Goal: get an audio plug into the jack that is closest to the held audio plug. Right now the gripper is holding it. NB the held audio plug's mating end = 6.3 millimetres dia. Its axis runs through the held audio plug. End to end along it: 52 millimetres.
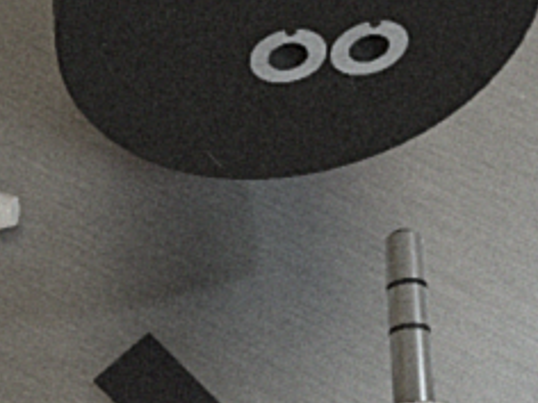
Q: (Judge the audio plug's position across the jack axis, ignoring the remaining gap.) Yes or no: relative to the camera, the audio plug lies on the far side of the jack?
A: Yes
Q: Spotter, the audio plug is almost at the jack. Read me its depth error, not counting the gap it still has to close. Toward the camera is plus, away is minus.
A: -1 mm
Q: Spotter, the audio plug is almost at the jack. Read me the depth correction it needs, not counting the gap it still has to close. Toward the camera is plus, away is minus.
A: +1 mm
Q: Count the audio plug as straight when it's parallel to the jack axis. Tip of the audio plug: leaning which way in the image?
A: Right
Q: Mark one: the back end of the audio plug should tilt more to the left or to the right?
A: right
